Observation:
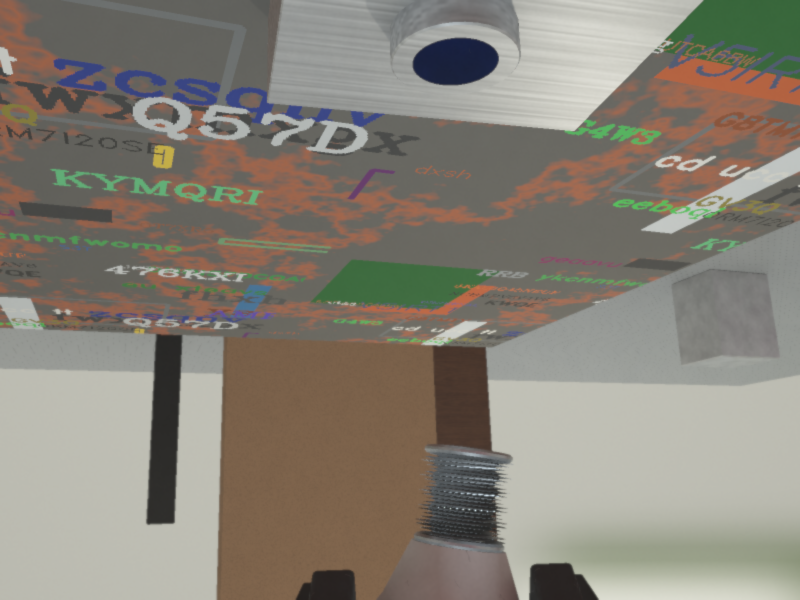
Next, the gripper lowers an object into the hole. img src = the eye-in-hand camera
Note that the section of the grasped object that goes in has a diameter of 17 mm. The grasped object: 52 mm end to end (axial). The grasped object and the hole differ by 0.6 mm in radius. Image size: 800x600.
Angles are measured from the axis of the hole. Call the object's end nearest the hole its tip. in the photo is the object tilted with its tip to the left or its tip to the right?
right
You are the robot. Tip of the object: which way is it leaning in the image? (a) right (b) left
a
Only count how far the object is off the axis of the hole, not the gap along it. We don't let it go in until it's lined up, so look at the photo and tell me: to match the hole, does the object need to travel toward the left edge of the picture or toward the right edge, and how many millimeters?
Toward the right edge, 1.5 mm
